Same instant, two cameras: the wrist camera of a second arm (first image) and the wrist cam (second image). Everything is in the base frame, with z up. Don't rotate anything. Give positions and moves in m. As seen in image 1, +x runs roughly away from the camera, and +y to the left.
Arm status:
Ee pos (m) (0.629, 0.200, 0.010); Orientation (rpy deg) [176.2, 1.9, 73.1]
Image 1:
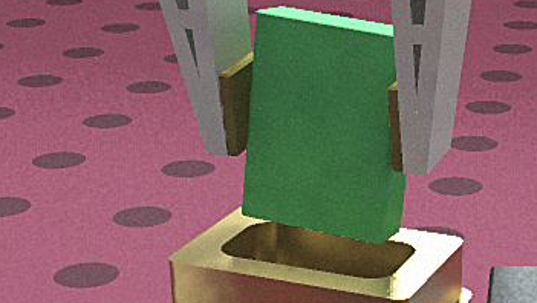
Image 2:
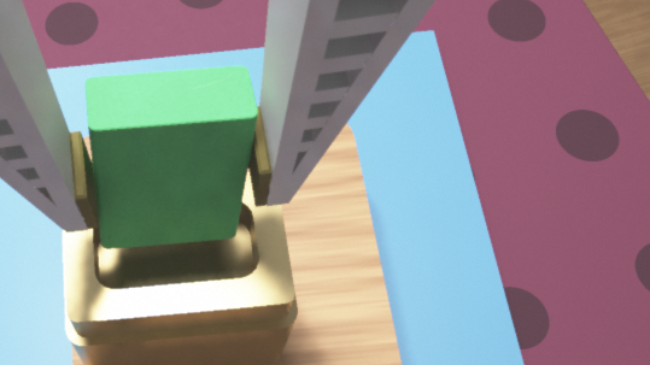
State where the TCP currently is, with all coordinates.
(0.629, 0.200, 0.010)

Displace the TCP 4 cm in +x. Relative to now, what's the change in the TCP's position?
(0.040, 0.000, 0.000)

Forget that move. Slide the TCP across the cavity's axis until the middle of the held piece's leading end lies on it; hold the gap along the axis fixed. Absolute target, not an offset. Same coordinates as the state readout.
(0.625, 0.200, 0.010)
